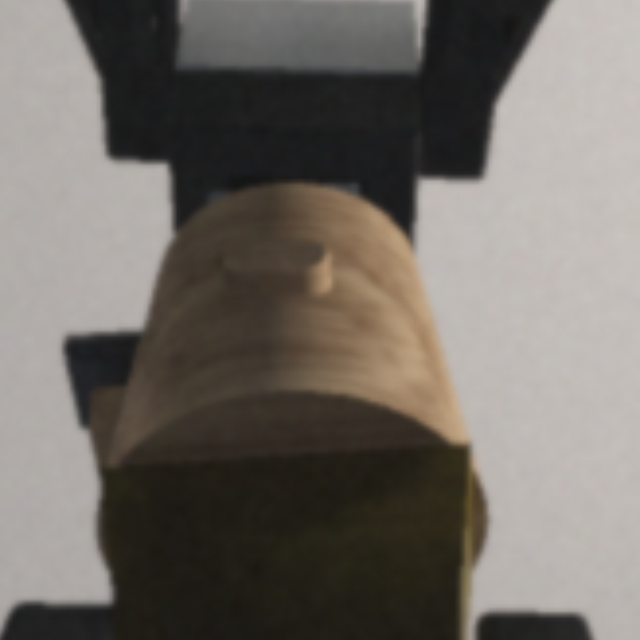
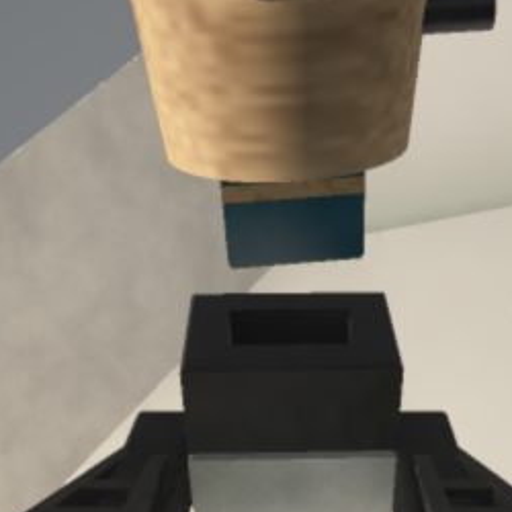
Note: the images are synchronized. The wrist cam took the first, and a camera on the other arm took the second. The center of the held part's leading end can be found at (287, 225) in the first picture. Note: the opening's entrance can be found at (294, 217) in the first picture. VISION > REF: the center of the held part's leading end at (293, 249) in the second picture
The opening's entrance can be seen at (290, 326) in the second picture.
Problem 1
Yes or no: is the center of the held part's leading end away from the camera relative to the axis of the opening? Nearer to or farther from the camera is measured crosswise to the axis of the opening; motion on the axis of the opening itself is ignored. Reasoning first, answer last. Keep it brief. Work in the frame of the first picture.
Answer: The first picture: tip at (287, 225), opening at (294, 217)
The second picture: tip at (293, 249), opening at (290, 326)
Let g be the gap along the axis, d the offset away from the first picture's camera, and s the offset to the right in the first picture
s ≈ -0.5 mm
In the first picture it looks 0.6 mm out along the axis: 0.51 g + 0.86 d = 0.6
In the second picture it looks 6.3 mm out along the axis: 0.88 g + 0.47 d + 0.02 s = 6.3
Solving: g = 9.9 mm, d = -5.2 mm
So: no
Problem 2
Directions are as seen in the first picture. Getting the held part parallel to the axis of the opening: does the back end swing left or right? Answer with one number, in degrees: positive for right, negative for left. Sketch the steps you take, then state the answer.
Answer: Tip at (287, 225)
30 mm back along its center line: (292, 493)
If it were straight, that would be at (271, 485)
The difference has a component of 20.9 px right
At about 16.19 px/mm, that's 20.9 / 16.19 = 1.3 mm
Its back end leans asin(1.3 / 30) = 2° that way, so its tip points left
So: -2
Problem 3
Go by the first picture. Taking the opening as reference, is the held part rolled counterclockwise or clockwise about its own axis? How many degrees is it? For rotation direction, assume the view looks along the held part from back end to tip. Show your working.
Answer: Across its tip, its midline runs from (217, 230) to (357, 220)
Matched to the opening, that would run from (216, 225) to (357, 225)
So it's rolled about 4° counterclockwise
So: counterclockwise, 4°
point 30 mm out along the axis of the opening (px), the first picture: (281, 451)
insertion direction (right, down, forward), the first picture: [0.00, -0.74, 0.68]
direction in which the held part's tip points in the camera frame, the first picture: [-0.04, -0.75, 0.66]
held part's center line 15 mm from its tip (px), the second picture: (283, 52)
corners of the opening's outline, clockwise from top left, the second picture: (229, 309), (349, 308), (354, 343), (227, 345)
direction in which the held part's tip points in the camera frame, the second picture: [0.04, 0.81, 0.59]
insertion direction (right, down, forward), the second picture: [-0.01, 0.80, 0.61]
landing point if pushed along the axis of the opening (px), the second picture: (293, 353)
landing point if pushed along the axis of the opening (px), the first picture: (291, 158)
